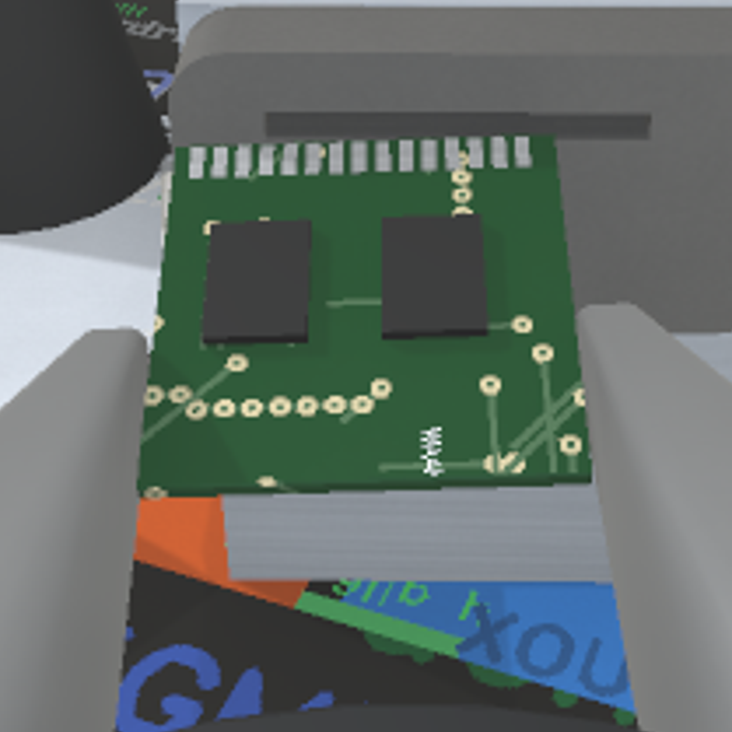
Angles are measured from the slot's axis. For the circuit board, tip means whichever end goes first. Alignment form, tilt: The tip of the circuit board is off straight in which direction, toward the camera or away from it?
The tip is off straight by 15° toward the camera.
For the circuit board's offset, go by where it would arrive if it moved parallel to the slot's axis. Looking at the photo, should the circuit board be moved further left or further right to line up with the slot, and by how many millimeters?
Further right, 8.0 mm
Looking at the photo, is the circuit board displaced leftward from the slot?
Yes
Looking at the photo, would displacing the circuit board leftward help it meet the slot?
No
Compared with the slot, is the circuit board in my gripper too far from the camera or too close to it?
It's too far from the camera.
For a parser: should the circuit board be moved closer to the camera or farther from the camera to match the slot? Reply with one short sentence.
It should be moved closer to the camera.
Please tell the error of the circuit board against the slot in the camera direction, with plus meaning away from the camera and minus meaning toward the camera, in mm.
+0.8 mm
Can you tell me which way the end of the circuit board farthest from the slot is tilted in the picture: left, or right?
Right
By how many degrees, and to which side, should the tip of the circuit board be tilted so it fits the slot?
2° to the right
